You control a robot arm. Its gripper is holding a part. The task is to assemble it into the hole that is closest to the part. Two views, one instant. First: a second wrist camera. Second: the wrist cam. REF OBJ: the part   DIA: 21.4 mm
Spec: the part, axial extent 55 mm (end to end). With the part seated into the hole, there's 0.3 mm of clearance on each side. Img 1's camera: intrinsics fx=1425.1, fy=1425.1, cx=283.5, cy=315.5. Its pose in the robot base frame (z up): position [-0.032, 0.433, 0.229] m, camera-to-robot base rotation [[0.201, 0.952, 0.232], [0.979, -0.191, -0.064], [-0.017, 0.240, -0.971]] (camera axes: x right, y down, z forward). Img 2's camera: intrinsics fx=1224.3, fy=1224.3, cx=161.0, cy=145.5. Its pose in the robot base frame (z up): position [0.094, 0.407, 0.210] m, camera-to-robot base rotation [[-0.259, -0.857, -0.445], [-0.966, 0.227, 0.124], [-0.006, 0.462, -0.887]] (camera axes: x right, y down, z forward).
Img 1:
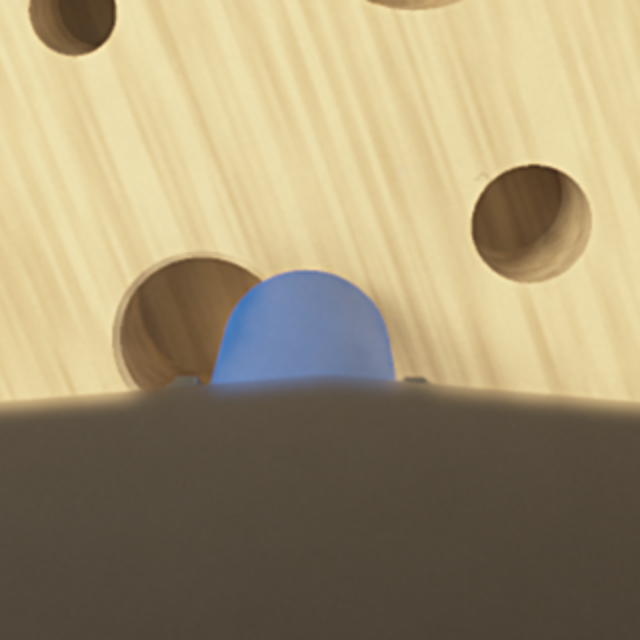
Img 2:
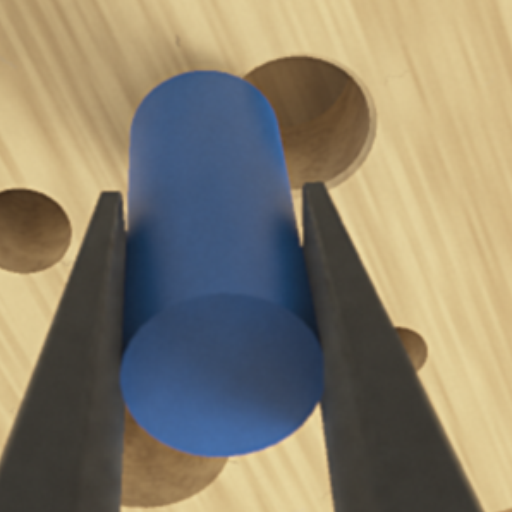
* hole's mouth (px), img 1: [203, 341]
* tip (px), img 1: [306, 351]
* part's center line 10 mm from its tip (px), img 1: [305, 373]
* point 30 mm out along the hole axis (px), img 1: [183, 411]
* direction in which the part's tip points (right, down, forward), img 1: [0.03, -0.24, 0.97]
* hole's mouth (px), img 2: [295, 127]
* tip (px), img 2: [204, 138]
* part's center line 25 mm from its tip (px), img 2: [211, 229]
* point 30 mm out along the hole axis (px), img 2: [317, 236]
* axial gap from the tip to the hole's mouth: 3 mm
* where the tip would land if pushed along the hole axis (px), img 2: [203, 128]
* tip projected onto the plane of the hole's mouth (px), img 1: [306, 345]

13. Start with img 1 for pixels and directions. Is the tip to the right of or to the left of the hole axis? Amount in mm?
right, 13 mm

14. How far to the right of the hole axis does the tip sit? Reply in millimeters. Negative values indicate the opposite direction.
+13
